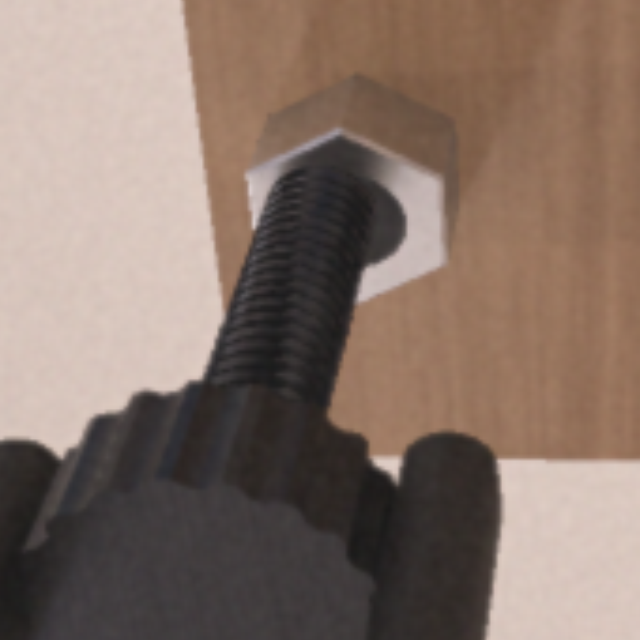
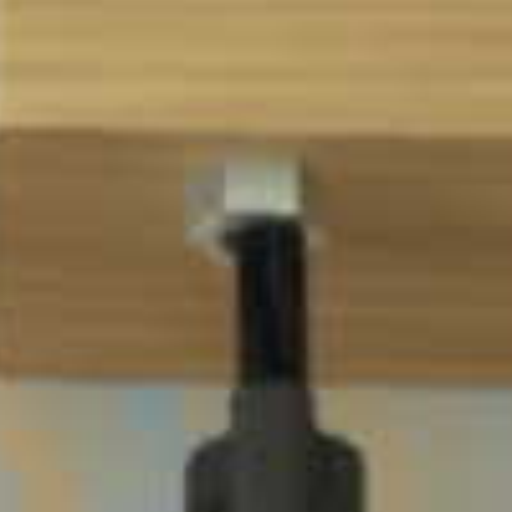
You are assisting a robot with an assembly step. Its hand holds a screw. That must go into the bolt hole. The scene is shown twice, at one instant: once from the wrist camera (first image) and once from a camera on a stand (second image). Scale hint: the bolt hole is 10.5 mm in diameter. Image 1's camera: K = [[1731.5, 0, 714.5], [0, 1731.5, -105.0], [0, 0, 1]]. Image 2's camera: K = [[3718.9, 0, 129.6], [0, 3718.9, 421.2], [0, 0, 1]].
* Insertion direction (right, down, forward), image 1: [0.00, -0.46, 0.89]
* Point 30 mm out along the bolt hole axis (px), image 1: (272, 480)
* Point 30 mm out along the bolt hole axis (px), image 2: (261, 439)
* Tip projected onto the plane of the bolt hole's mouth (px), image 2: (270, 234)
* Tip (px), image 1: (322, 207)
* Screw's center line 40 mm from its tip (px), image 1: (210, 578)
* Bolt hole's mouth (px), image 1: (347, 221)
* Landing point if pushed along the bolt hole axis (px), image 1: (323, 206)
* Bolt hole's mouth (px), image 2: (257, 241)
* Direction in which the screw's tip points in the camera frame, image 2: [0.00, -0.91, 0.42]

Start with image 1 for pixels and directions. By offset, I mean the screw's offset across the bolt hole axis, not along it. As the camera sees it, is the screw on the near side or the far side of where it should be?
the near side
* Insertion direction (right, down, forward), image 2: [0.00, -0.91, 0.42]

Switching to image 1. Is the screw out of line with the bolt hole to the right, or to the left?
left
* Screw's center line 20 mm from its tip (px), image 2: (273, 367)
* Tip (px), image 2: (270, 235)
